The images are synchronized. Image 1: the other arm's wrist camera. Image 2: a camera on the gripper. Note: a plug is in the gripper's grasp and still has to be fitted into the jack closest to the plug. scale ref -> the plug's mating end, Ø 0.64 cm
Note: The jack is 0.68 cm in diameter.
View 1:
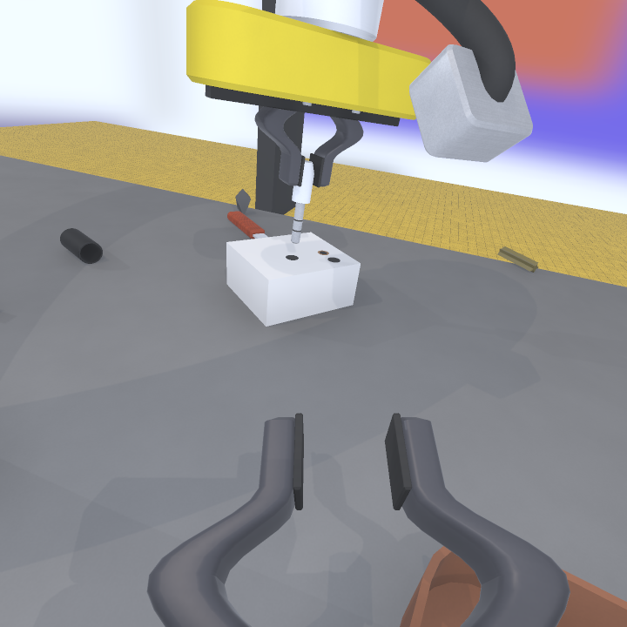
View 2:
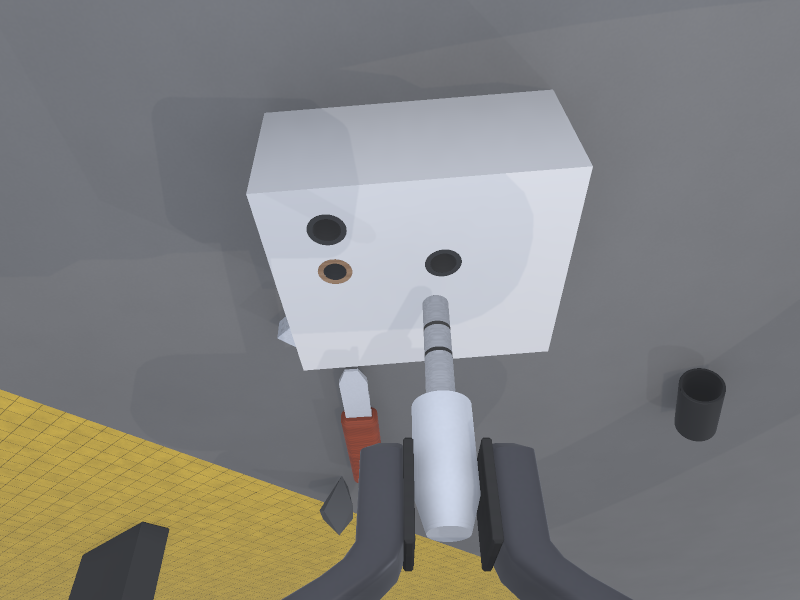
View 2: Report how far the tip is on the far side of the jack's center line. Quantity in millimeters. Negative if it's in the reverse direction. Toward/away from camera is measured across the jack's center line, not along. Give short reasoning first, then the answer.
View 2: tip at [435, 300], jack at [443, 263]
View 1: tip at [295, 242], jack at [292, 257]
Let g be the gap along the axis, d the offset away from view 2's camera, and s the offset to the right in view 2
s ≈ -3.4 mm
In view 2 it looks 8.9 mm out along the axis: 0.7 g + 0.72 d + 0.01 s = 8.9
In view 1 it looks 11.0 mm out along the axis: 0.92 g + 0.31 d - 0.24 s = 11.0
Solving: g = 10.2 mm, d = 2.4 mm
So: 2.4
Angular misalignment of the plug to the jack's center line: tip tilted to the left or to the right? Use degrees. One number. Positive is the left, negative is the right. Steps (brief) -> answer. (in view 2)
Tip at [435, 300]
50 mm back along its center line: [447, 500]
If it were straight, that would be at [462, 500]
The difference has a component of 15.1 px to the left
At about 5.4 px/mm, that's 15.1 / 5.4 = 2.8 mm
Its rear end leans asin(2.8 / 50) = 3° that way, so its tip points to the right
So: -3
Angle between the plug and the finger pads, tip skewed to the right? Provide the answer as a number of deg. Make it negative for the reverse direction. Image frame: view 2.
0
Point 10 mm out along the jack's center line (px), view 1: [293, 244]
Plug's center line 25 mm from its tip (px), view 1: [299, 208]
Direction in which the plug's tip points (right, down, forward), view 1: [-0.16, 0.86, 0.48]
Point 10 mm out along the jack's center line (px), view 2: [447, 291]
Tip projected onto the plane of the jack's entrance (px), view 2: [431, 271]
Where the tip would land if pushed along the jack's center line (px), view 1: [293, 255]
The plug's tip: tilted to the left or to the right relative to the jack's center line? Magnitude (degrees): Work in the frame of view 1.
Left, 3 deg
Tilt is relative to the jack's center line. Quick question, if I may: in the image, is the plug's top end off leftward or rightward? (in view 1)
It is off 3° rightward.
